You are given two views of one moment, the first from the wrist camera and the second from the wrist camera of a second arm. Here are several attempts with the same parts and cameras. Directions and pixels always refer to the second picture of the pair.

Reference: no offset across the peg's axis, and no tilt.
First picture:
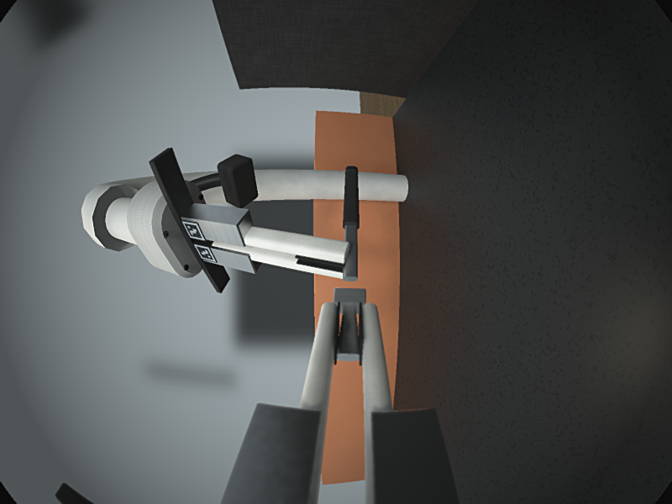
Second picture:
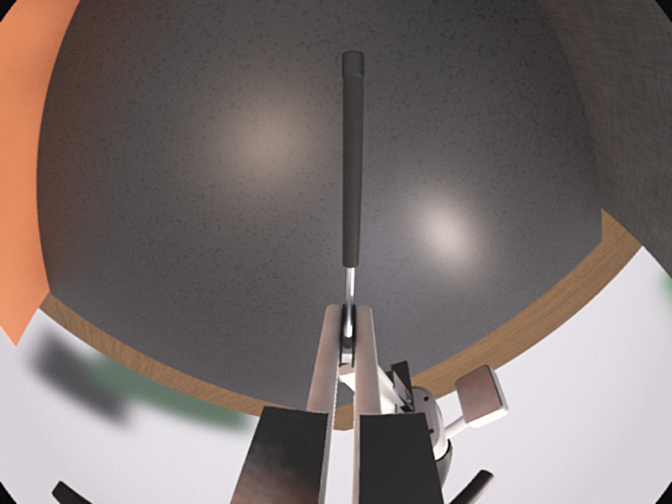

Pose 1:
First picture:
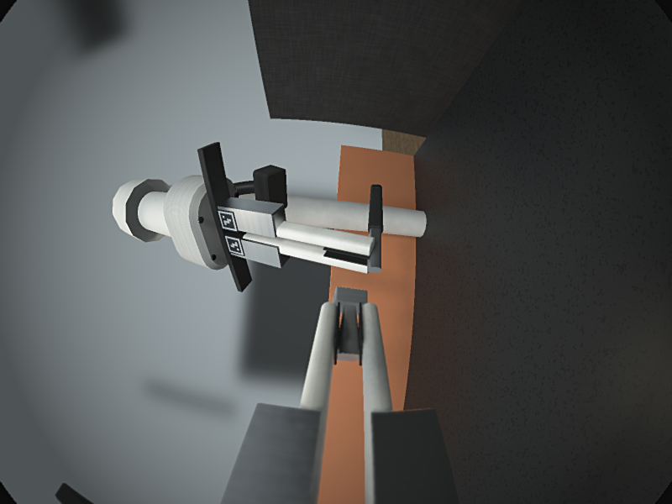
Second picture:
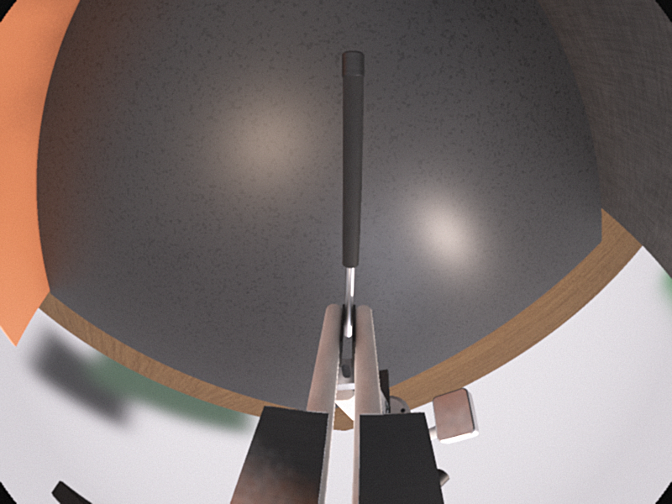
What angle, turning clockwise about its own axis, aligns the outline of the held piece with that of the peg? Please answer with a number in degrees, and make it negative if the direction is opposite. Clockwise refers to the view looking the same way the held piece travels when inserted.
-11

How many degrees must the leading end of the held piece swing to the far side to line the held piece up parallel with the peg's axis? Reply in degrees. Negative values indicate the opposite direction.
5
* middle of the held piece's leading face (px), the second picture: (346, 371)
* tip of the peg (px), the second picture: (348, 330)
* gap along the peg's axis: 2.1 cm

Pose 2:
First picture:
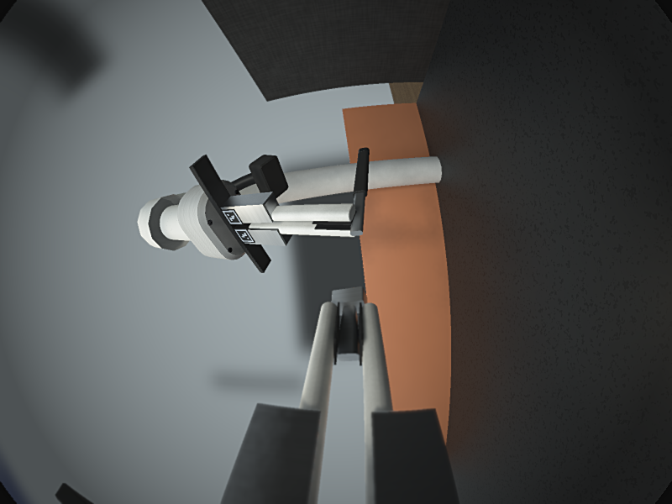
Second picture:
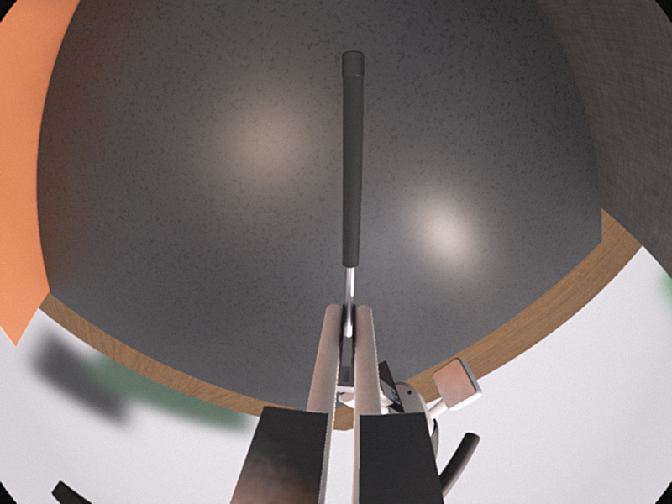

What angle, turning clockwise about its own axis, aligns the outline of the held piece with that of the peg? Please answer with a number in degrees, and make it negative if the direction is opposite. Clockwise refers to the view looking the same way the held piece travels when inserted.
2

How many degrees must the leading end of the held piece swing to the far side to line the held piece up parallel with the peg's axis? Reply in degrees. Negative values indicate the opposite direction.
4
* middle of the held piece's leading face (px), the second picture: (346, 376)
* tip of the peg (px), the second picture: (348, 330)
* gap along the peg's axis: 4.6 cm

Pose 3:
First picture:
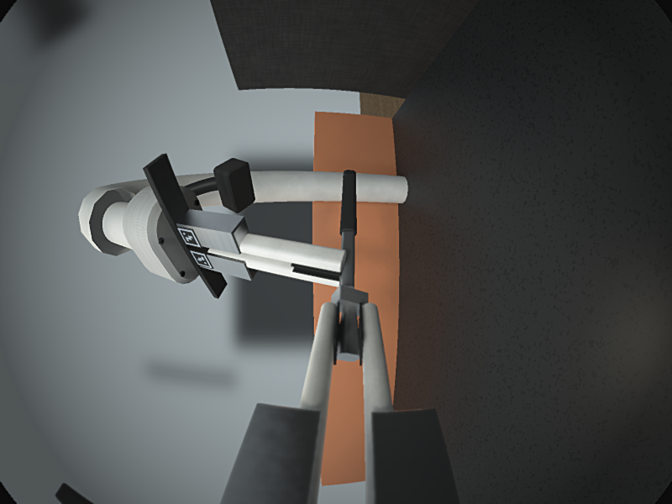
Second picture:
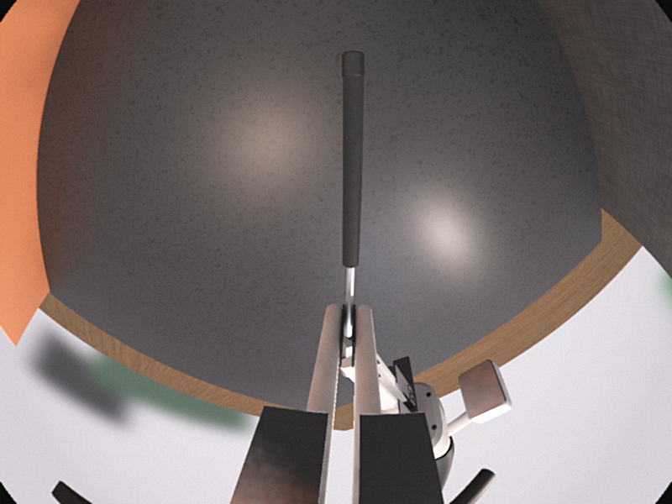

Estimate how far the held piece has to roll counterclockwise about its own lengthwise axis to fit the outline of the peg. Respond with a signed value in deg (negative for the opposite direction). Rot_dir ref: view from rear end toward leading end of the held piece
26

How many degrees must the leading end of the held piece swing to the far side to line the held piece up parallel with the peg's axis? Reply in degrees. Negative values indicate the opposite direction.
0
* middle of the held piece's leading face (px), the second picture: (350, 334)
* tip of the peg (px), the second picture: (348, 330)
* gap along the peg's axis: 0.5 cm

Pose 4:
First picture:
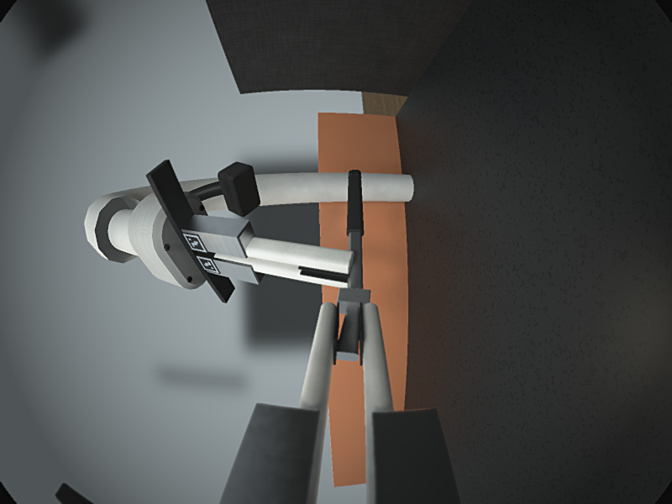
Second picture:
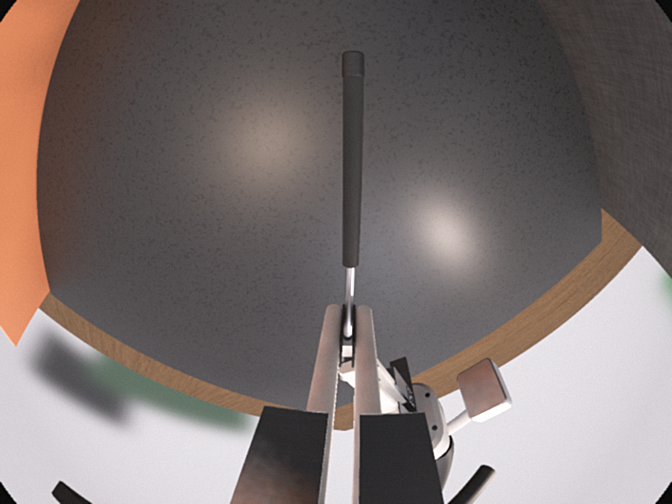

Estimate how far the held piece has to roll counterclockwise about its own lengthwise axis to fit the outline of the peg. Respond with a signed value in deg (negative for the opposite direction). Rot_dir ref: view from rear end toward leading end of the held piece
0

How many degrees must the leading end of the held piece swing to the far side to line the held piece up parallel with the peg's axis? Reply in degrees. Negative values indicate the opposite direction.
-5
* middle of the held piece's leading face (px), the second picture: (347, 335)
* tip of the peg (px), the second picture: (348, 330)
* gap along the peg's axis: 0.3 cm
